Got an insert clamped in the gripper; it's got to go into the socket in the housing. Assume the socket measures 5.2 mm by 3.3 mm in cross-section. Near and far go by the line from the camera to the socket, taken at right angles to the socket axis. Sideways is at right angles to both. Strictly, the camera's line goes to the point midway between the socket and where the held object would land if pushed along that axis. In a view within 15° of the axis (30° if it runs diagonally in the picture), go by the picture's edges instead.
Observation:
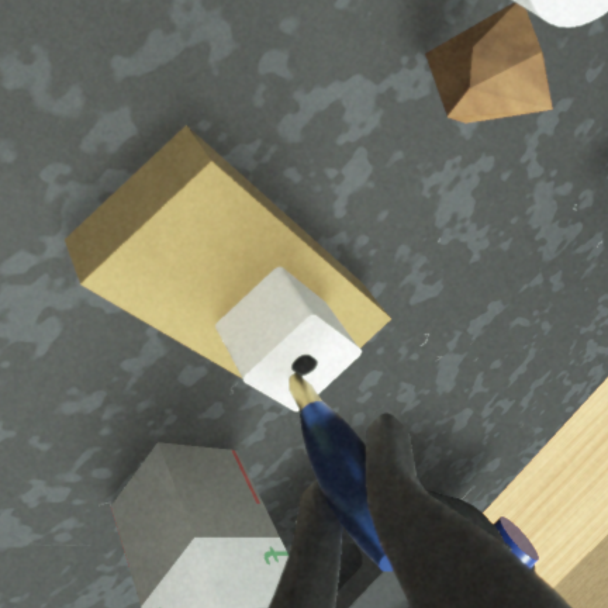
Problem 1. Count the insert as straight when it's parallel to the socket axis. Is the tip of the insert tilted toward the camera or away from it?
away

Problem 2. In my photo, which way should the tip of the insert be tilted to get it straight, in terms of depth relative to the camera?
Toward the camera

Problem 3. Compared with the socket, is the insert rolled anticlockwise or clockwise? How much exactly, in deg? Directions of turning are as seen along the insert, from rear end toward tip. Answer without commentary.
2° anticlockwise

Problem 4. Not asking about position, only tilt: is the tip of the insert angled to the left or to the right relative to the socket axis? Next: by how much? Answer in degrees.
2° right

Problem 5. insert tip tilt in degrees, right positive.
2

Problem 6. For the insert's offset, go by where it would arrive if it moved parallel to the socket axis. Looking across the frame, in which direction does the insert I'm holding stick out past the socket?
To the left.

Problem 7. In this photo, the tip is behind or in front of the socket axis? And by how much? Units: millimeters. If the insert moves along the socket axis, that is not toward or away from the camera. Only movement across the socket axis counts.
1.2 mm behind

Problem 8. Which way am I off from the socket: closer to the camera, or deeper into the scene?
Deeper into the scene.
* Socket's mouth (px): (304, 365)
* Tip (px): (295, 378)
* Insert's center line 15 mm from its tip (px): (337, 454)
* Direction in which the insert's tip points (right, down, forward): [-0.40, -0.46, 0.79]

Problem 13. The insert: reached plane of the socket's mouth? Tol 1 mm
Yes
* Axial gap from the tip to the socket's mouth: 0.2 mm
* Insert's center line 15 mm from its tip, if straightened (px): (342, 455)
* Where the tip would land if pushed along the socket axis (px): (294, 377)
